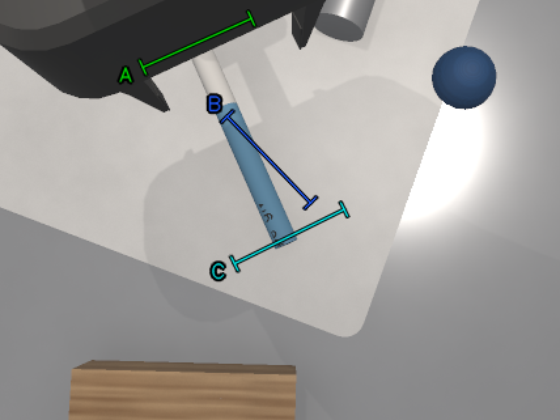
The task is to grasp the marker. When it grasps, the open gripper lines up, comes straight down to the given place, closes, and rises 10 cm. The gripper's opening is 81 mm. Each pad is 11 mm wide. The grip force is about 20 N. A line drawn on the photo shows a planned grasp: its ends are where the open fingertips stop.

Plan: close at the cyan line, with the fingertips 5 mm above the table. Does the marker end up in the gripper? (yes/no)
yes
